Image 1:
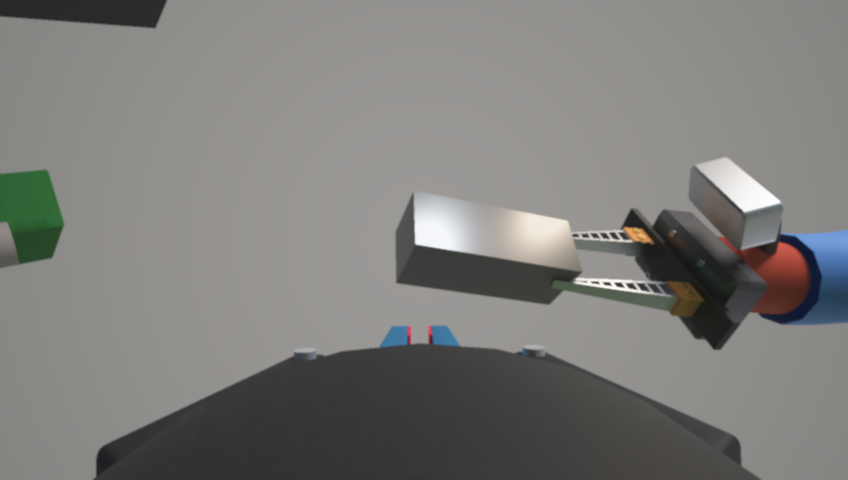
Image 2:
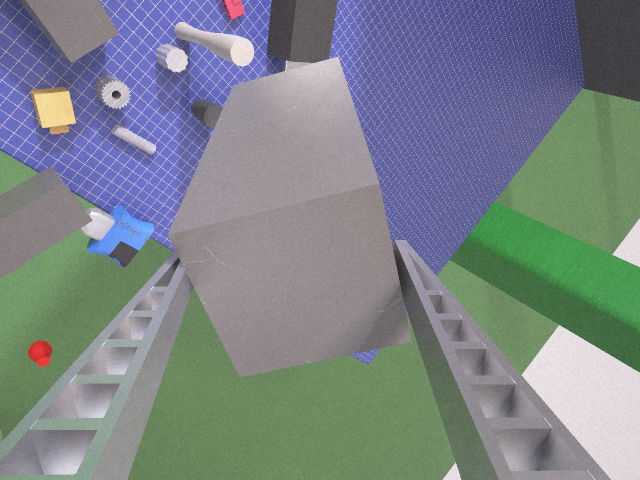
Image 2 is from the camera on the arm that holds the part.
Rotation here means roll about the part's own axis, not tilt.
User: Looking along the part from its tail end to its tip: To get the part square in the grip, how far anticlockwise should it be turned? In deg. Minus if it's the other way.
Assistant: -17

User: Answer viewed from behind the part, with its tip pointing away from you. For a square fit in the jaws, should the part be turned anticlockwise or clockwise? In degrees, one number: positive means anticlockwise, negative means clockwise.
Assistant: -17
